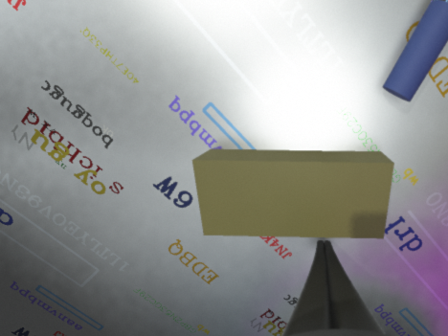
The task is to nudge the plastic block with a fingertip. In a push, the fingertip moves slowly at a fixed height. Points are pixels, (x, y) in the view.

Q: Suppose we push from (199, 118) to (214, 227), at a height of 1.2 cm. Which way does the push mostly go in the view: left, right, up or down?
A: down

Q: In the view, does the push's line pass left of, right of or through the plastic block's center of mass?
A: Left of it

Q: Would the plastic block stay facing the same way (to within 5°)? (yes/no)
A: no
